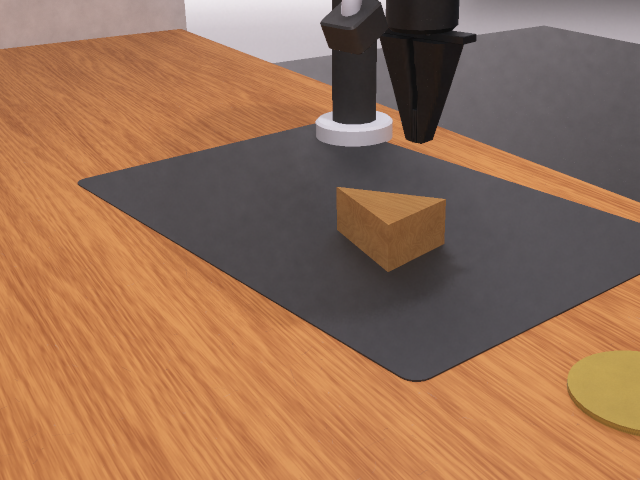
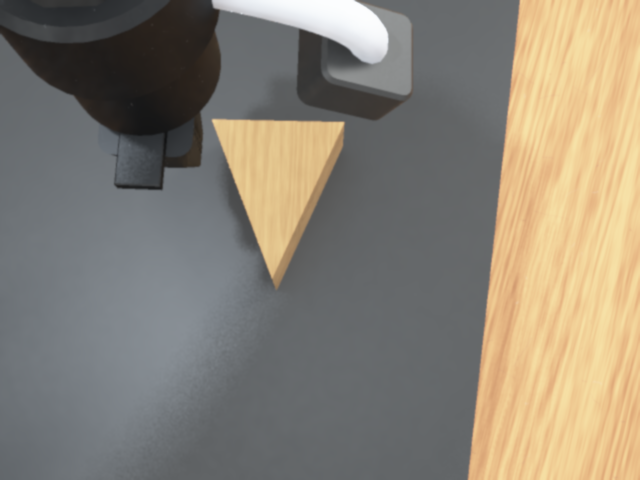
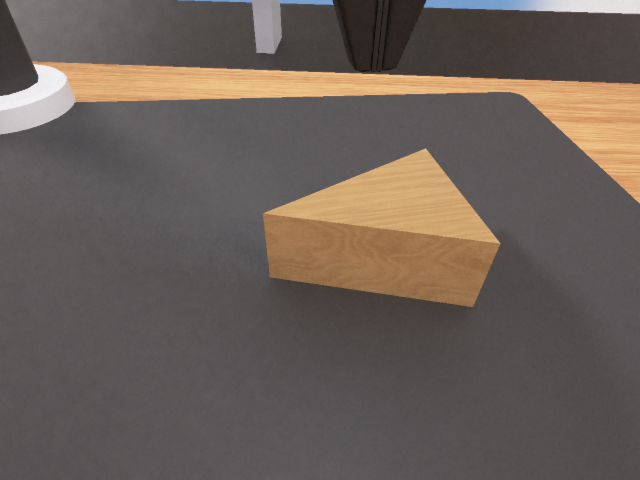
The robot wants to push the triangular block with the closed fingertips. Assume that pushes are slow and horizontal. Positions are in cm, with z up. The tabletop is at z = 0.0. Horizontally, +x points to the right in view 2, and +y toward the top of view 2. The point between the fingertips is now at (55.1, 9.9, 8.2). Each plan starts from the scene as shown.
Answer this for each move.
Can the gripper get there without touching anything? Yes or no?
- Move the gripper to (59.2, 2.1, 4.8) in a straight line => Yes
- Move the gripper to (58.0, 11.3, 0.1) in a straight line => No
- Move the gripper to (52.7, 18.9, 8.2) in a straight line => Yes
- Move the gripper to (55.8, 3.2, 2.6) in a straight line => Yes
